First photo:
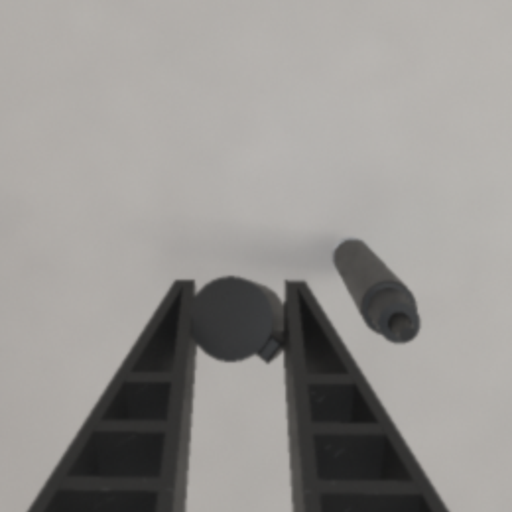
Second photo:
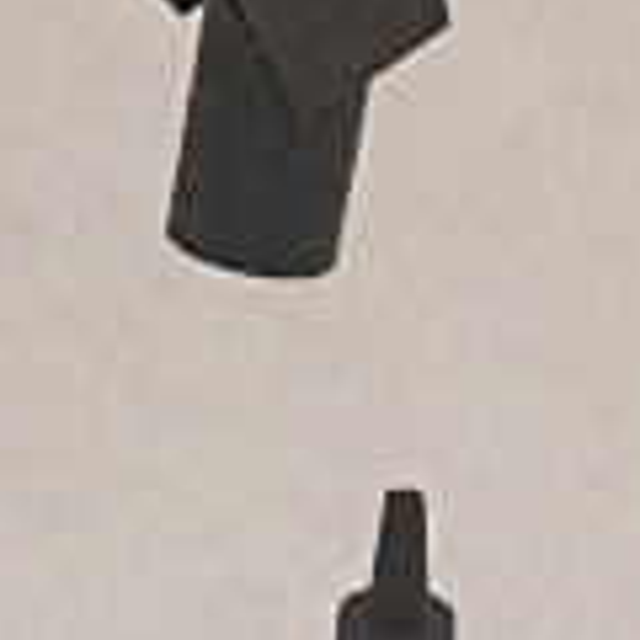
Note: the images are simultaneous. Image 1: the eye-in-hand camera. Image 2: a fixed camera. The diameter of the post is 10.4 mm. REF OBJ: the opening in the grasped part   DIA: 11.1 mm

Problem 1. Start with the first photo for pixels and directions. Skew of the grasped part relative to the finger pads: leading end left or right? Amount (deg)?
7 degrees right
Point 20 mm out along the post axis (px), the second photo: (420, 266)
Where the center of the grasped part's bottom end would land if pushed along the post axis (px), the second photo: (248, 299)
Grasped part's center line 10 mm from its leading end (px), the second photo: (271, 133)
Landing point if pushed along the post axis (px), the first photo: (252, 312)
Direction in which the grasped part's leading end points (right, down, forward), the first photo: [0.14, 0.16, 0.98]
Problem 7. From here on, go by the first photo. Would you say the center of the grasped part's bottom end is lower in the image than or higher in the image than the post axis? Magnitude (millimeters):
4.2 mm higher
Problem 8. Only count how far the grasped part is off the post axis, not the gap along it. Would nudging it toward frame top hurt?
Yes
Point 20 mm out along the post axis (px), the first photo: (425, 359)
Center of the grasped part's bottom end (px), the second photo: (250, 250)
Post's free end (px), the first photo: (407, 334)
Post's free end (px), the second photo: (405, 497)
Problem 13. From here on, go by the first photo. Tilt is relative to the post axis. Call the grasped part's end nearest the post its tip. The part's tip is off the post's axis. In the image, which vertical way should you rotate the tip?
Up
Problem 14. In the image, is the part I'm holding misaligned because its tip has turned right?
Yes
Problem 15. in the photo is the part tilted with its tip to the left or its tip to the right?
right
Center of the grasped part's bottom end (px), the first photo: (251, 317)
